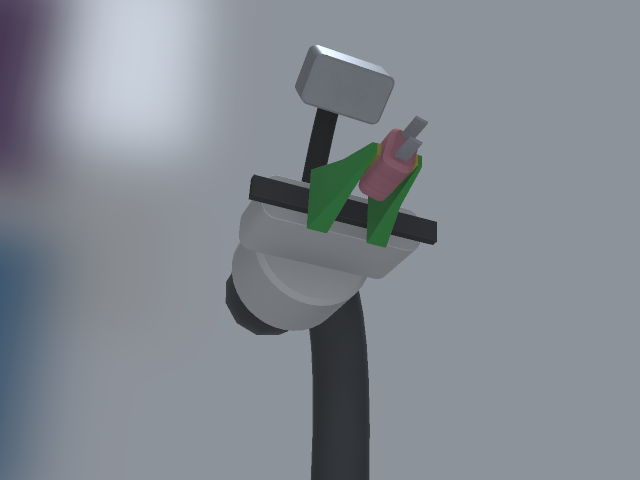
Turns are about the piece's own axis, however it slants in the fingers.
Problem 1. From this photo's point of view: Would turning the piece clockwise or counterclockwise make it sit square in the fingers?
Counterclockwise
